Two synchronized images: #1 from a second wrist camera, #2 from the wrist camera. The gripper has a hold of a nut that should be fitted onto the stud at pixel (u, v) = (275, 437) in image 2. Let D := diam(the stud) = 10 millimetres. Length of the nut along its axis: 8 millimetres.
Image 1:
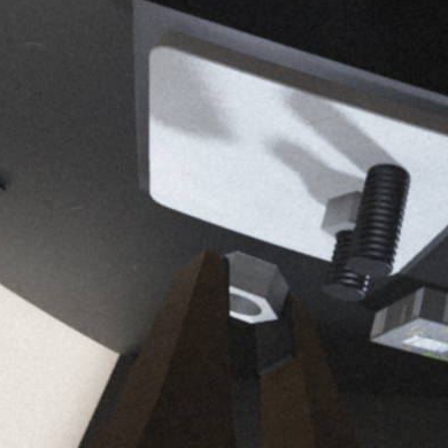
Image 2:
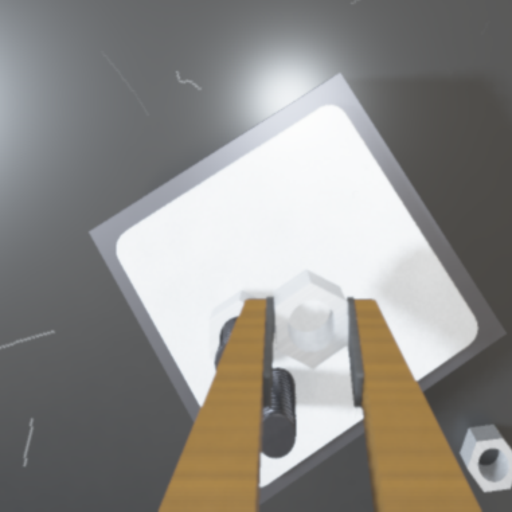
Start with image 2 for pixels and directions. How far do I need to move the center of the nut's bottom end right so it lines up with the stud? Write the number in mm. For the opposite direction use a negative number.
-8
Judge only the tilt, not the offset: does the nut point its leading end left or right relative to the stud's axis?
Left
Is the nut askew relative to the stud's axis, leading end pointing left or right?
Left
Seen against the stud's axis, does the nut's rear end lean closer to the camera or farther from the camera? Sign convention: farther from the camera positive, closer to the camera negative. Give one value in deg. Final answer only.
4
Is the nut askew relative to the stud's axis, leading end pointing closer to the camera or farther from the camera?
Closer
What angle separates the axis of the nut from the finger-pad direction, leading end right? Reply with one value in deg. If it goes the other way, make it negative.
-5
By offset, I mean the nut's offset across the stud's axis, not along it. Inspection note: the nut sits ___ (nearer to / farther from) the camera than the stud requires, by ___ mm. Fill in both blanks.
Nearer to, 28 mm
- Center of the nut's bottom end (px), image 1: [250, 272]
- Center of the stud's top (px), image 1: [368, 268]
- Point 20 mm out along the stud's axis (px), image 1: [344, 362]
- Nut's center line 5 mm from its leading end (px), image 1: [243, 291]
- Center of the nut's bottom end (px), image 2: [307, 308]
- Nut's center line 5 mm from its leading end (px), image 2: [310, 318]
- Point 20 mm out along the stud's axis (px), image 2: [273, 501]
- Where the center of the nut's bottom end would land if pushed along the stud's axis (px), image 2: [307, 306]
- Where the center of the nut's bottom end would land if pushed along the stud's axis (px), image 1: [252, 267]
